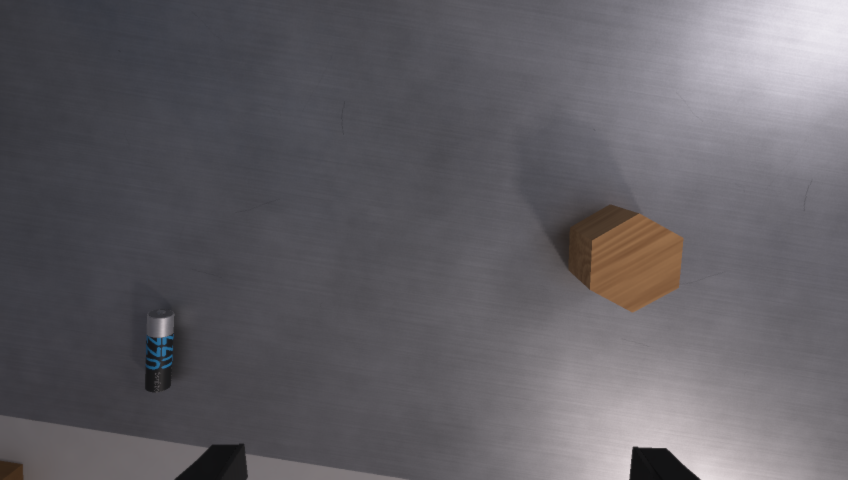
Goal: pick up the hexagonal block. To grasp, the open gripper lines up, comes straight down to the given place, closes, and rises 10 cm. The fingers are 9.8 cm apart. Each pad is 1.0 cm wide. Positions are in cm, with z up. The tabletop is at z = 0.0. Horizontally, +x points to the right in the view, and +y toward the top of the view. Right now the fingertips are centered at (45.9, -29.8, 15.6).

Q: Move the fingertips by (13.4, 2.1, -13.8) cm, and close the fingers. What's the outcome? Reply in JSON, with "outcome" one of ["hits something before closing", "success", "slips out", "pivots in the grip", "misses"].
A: {"outcome": "hits something before closing"}

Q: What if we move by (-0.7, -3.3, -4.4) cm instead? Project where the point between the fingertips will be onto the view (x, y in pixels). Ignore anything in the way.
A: (417, 453)

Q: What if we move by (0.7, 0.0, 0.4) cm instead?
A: (466, 472)

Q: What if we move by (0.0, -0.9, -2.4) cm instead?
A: (435, 432)

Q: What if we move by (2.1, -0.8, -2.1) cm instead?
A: (504, 439)

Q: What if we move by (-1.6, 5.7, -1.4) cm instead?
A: (377, 231)

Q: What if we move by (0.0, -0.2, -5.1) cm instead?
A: (435, 368)

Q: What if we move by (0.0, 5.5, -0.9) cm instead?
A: (437, 244)
